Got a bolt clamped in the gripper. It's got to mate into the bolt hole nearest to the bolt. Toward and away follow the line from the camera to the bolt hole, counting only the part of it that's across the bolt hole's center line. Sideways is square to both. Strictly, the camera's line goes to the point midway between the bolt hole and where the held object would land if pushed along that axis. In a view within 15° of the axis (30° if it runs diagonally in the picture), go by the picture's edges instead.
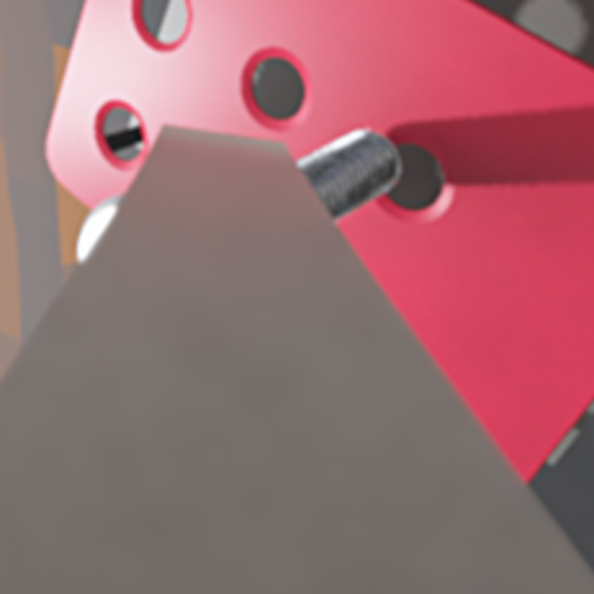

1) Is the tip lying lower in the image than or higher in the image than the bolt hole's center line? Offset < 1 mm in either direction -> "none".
higher
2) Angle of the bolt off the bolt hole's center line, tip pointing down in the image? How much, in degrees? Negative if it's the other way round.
0
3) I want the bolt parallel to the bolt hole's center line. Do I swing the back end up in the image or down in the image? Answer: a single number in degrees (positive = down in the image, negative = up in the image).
0
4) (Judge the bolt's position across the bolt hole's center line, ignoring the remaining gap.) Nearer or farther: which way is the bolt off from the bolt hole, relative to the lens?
Farther
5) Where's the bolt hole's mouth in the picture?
(408, 178)
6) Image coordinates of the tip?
(371, 162)
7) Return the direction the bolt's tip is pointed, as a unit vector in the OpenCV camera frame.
[0.60, -0.23, 0.77]
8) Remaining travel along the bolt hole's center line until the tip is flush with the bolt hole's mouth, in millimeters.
4.2 mm
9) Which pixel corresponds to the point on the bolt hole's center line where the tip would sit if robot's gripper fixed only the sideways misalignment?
(398, 185)
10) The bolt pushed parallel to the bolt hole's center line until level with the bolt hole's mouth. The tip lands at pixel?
(382, 156)
